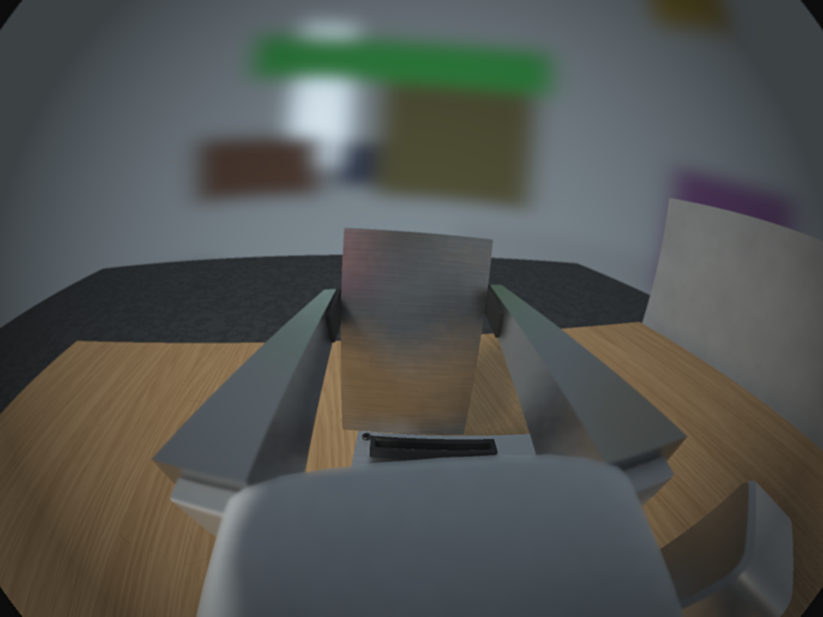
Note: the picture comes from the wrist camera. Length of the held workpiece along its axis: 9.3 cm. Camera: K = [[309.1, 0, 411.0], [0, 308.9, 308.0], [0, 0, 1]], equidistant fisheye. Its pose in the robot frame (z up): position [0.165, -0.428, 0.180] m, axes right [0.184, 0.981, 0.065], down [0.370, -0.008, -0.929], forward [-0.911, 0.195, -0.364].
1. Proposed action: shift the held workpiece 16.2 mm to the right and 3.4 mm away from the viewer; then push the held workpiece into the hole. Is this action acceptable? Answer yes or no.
No. Tilt the held workpiece's back end 7 degrees toward the viewer, pivoting on its lower end. Turn it 2 degrees clockwise, as seen from its back end. Then make that move, and push it straight in.
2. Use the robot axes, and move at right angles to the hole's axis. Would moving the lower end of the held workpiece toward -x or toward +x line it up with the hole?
+x
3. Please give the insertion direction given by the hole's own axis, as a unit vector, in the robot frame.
[0.00, 0.00, -1.00]
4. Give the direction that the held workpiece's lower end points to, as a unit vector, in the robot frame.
[0.12, -0.03, -0.99]
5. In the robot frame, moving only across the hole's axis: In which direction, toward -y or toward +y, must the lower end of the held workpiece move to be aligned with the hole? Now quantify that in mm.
16.5 mm +y
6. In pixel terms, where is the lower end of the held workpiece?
(403, 431)
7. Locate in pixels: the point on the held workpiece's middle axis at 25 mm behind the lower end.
(407, 387)
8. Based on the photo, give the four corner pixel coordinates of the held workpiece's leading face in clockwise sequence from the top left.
(343, 425), (462, 430), (463, 434), (342, 429)
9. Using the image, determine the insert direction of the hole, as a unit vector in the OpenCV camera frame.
[-0.07, 0.93, 0.36]
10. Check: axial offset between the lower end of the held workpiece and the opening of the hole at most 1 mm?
no
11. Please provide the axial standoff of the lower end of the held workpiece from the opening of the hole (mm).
11.2
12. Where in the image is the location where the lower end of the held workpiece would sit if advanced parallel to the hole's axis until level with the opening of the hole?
(402, 446)
